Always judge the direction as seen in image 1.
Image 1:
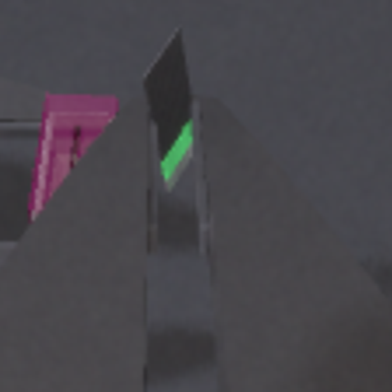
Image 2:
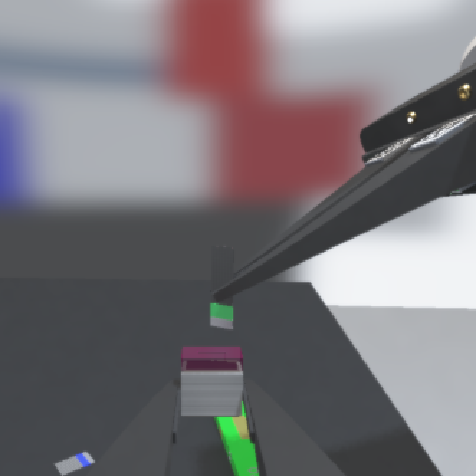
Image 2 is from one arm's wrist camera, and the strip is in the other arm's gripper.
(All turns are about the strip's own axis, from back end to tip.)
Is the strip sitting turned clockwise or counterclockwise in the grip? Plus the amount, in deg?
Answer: clockwise, 31.9°
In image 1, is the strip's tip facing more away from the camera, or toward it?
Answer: away
